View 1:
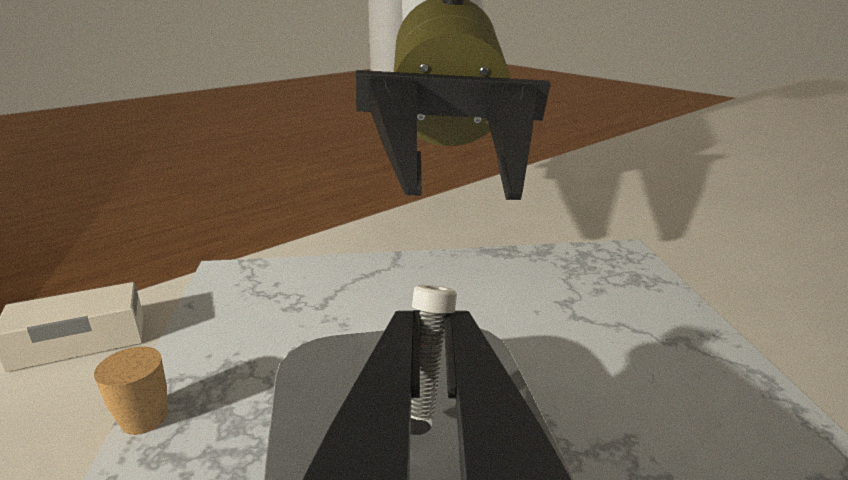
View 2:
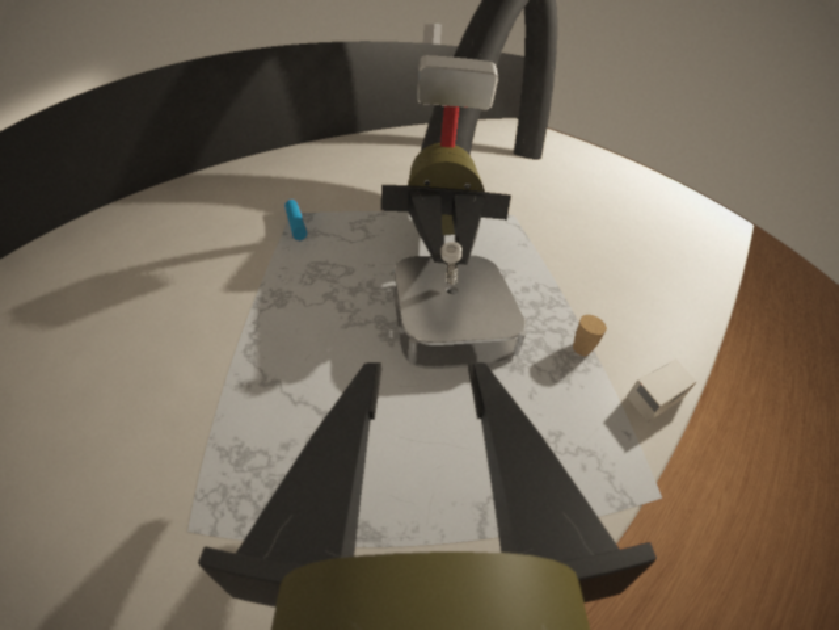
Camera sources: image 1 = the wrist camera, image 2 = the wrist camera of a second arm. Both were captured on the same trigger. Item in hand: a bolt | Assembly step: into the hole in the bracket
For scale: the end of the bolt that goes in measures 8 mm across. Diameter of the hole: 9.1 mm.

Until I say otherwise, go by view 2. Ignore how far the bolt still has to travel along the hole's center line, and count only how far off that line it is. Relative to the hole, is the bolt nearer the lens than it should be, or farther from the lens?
Farther

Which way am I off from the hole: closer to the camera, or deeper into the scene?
Deeper into the scene.

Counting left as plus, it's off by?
1.5 mm

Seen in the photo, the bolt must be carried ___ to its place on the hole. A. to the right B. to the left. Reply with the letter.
A

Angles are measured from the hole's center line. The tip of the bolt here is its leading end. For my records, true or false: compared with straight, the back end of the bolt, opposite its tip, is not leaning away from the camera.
True

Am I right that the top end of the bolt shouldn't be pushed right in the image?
No

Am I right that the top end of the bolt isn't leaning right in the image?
Yes

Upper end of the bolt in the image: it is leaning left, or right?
left
